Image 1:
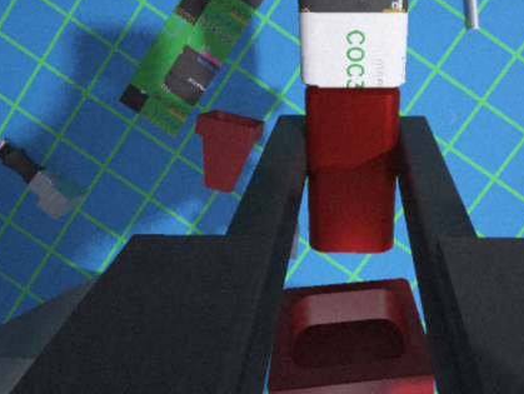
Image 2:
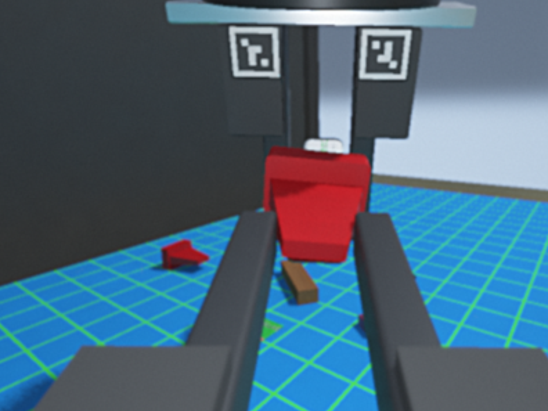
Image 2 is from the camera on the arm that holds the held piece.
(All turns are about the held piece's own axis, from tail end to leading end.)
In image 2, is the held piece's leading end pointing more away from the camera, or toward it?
away

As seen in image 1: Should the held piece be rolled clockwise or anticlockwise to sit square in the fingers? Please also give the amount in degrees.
5° clockwise
